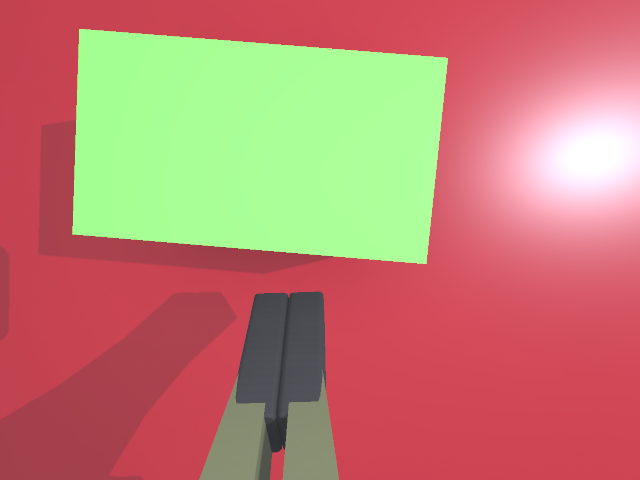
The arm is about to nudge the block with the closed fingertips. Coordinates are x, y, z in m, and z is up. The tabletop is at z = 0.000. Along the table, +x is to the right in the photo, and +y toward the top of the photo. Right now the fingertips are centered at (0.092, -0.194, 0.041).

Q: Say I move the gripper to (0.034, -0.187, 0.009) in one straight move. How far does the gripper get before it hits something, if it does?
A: All the way

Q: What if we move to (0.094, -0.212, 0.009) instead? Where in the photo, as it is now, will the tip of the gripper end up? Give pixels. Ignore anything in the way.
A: (306, 334)

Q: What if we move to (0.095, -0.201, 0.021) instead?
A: (305, 315)

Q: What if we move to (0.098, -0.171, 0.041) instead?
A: (312, 223)

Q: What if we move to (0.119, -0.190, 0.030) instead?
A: (385, 287)

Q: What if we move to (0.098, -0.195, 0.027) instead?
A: (314, 300)

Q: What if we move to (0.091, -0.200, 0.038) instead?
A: (289, 327)

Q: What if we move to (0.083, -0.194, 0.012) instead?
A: (272, 287)

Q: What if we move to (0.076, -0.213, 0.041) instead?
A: (233, 380)
